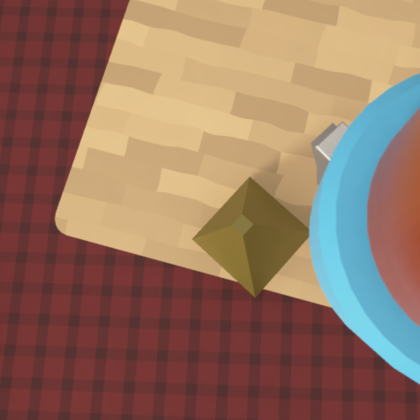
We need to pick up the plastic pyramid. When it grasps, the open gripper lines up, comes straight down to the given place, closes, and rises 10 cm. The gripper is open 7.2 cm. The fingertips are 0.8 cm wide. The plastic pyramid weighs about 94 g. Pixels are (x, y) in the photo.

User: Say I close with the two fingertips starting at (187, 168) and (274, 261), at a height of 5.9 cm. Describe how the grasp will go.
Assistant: It's held firmly, and lifts cleanly.
